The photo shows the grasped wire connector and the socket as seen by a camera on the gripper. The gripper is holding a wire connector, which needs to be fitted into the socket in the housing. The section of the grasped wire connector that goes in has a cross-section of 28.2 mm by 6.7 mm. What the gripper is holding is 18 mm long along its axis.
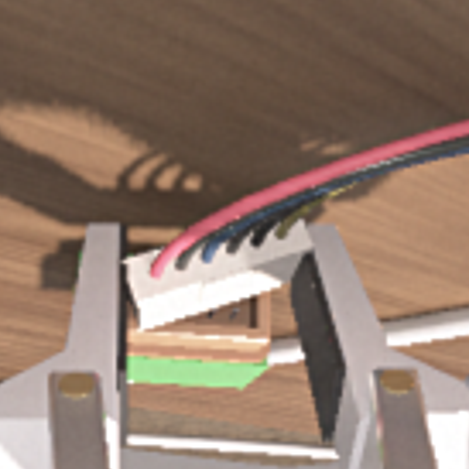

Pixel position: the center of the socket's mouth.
(182, 304)

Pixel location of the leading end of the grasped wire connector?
(209, 289)

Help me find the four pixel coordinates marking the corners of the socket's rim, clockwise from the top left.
(106, 279), (259, 290), (258, 328), (104, 317)

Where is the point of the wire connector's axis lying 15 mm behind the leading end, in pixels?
(217, 260)

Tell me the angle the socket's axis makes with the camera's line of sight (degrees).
18°

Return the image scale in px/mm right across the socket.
5.3

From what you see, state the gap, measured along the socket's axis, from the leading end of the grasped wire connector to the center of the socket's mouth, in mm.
9 mm

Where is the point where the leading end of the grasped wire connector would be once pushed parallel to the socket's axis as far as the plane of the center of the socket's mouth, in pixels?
(200, 303)

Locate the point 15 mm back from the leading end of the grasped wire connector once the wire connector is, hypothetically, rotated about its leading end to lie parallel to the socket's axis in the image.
(227, 262)

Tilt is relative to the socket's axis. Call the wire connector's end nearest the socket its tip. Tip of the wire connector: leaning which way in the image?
Right

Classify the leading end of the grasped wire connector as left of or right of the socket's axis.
right

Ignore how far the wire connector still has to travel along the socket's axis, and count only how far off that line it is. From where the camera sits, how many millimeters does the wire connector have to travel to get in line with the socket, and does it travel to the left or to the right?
3 mm, to the left

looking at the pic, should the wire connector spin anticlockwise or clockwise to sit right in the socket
clockwise

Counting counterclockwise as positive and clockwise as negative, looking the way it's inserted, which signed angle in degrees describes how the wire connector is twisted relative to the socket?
21°

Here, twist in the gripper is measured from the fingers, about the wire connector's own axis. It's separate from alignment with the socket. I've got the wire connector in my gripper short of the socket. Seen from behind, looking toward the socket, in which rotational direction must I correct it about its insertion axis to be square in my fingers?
Clockwise

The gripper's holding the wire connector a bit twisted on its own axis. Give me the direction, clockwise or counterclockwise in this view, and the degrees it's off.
Counterclockwise, 18°
